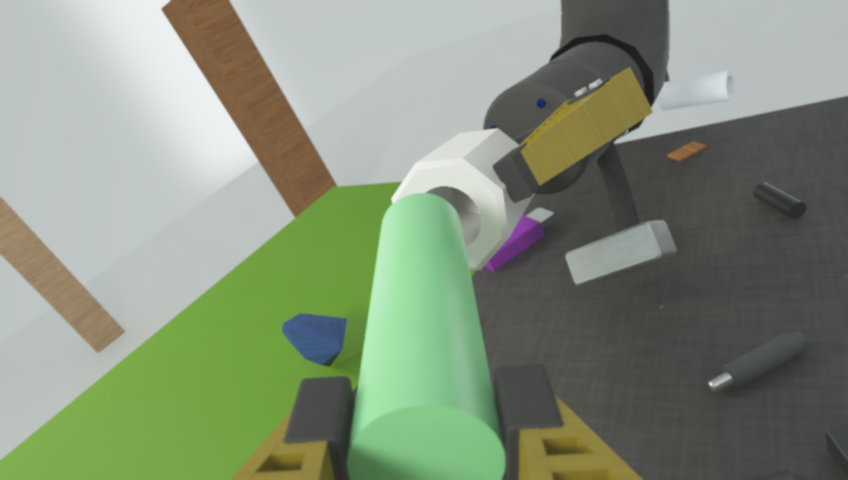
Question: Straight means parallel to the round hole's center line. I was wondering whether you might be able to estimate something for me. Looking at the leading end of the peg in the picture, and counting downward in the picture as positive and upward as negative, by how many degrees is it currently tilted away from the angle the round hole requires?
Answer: -2°
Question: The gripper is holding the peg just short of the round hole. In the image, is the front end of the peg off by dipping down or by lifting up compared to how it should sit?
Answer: up
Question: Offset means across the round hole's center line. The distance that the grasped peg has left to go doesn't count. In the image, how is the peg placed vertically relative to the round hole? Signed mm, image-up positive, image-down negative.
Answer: +8 mm
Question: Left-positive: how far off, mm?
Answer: -1 mm
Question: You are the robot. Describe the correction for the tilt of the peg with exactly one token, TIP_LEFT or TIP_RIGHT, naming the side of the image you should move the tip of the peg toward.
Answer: TIP_RIGHT
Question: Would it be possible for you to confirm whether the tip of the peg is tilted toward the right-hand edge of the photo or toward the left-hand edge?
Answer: It is tilted toward the left-hand edge.
